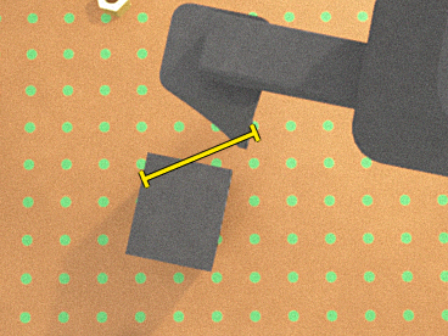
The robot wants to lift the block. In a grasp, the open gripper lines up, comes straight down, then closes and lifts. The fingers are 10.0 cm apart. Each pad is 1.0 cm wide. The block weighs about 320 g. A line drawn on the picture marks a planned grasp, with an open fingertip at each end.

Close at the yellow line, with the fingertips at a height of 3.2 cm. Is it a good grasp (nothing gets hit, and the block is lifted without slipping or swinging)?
No.
